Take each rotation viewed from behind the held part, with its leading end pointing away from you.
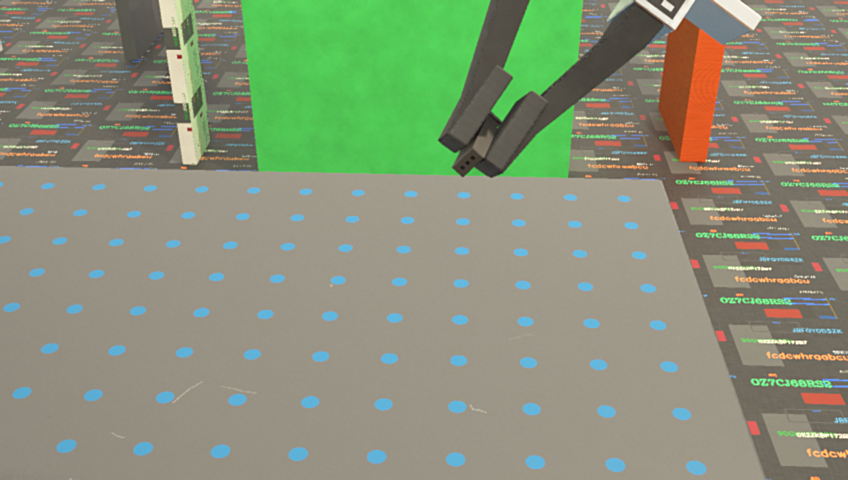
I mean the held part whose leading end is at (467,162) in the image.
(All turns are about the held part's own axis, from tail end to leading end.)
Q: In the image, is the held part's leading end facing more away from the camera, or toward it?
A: Toward
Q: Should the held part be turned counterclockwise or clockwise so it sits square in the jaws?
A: Clockwise
